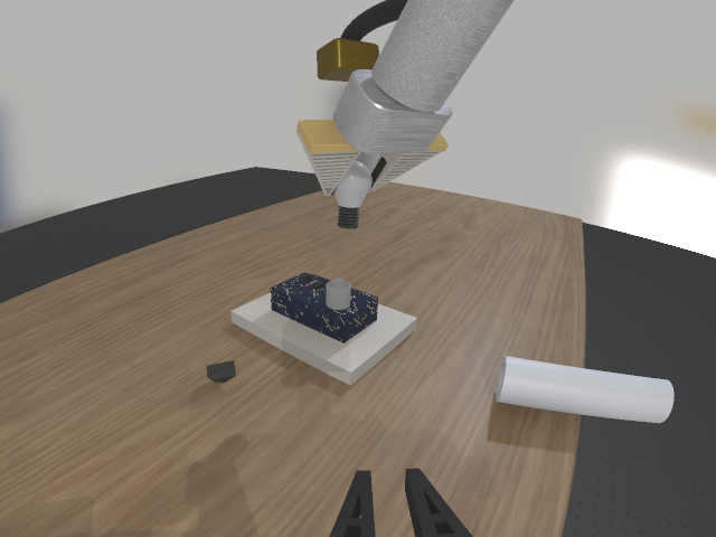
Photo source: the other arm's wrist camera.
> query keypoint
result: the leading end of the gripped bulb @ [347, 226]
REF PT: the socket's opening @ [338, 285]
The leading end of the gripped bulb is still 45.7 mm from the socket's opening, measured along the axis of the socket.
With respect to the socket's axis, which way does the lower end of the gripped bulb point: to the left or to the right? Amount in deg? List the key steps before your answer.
Lower end at [347, 226]
30 mm back along its center line: [351, 180]
If it were straight, that would be at [349, 180]
The difference has a component of 2.0 px to the right
At about 1.59 px/mm, that's 2.0 / 1.59 = 1.3 mm
Its tail end leans asin(1.3 / 30) = 2° that way, so its lower end points to the left
=> 2 degrees left
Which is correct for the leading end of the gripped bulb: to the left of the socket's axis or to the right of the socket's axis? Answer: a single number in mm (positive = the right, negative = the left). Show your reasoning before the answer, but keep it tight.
Lower end at [347, 226], socket at [338, 285]
Gap along the axis ≈ 45.7 mm
Pushed straight in, it lands at [345, 289]
Its miss has a component of 6.8 px to the right
Scale that way ≈ 1.43 px/mm
Offset = 6.8 / 1.43 = 4.8 mm
=> 4.8
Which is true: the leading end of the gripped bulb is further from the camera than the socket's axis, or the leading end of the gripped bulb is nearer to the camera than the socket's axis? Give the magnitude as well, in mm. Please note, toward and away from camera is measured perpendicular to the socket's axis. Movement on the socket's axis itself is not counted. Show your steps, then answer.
Lower end at [347, 226], socket at [338, 285]
Gap along the axis ≈ 45.7 mm
Pushed straight in, it lands at [345, 289]
Its miss has a component of 4.0 px nearer to the camera
Scale that way ≈ 0.62 px/mm
Offset = 4.0 / 0.62 = 6.5 mm
=> 6.5 mm nearer
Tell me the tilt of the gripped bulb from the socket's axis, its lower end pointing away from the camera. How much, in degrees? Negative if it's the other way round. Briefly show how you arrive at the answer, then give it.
If it were straight, the gripped bulb would be seen about 73° from end-on
It's seen about 75° from end-on
Its tail end leans 75 - 73 = 2° further from the camera, so its lower end points nearer to the camera
=> -2
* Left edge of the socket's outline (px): [328, 284]
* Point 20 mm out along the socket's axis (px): [339, 259]
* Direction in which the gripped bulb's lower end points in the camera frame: [-0.08, 0.93, 0.37]
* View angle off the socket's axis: 64 degrees
